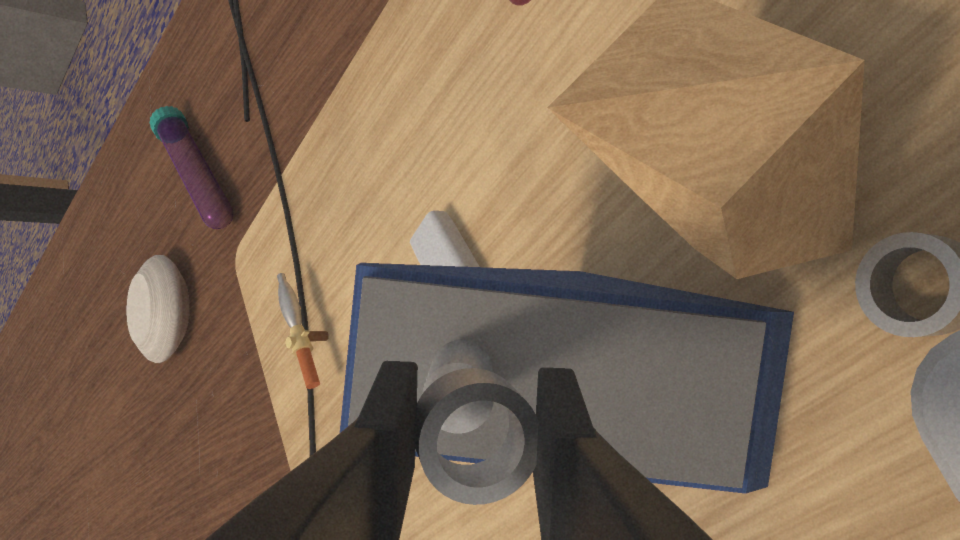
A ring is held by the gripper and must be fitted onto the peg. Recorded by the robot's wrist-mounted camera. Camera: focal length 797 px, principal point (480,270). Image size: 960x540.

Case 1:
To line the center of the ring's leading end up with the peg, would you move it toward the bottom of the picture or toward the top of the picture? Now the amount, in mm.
2 mm up

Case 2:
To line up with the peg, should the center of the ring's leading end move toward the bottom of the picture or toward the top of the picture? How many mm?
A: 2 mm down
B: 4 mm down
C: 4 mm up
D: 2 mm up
D

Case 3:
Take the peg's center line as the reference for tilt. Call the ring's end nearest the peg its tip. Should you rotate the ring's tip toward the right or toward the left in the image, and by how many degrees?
Toward the right, 11.6°

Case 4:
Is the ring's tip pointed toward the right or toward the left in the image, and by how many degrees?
Toward the left, 11.6°
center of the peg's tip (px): (457,398)
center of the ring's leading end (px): (468,424)
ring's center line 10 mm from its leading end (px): (479,441)
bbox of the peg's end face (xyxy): [421, 362, 493, 433]
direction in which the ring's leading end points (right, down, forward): [-0.20, -0.10, 0.98]
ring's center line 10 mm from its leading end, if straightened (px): (467,441)
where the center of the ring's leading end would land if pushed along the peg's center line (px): (470,408)
